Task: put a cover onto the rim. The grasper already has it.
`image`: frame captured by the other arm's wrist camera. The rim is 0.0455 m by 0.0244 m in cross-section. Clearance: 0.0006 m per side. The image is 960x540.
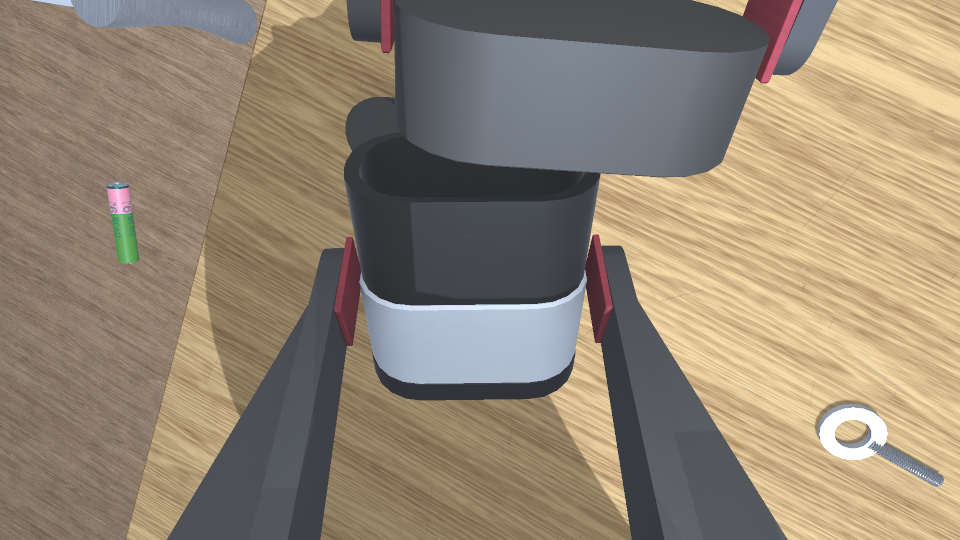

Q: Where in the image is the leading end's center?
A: [559, 126]
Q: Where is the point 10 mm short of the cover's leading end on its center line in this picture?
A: [571, 61]
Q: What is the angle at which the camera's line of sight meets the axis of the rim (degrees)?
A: 59
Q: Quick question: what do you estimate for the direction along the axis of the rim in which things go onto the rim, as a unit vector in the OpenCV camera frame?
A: [0.00, 0.75, 0.66]
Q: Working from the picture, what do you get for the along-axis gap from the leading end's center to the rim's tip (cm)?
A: 1.12
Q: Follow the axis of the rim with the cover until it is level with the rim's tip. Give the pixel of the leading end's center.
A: [553, 187]
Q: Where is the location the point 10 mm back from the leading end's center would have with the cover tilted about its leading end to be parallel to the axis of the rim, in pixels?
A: [565, 62]
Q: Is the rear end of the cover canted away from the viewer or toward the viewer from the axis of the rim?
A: Away
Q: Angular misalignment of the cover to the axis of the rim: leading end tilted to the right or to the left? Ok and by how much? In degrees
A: 5 degrees left
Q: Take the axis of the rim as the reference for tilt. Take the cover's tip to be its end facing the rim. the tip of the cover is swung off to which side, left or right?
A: left
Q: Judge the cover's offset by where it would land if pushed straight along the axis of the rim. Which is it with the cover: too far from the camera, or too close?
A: Too close to the camera, 6.9 mm.
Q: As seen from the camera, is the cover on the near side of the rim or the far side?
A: near
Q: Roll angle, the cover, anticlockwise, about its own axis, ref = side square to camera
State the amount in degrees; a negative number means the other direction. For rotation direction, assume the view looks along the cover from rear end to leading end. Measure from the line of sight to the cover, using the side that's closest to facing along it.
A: 12
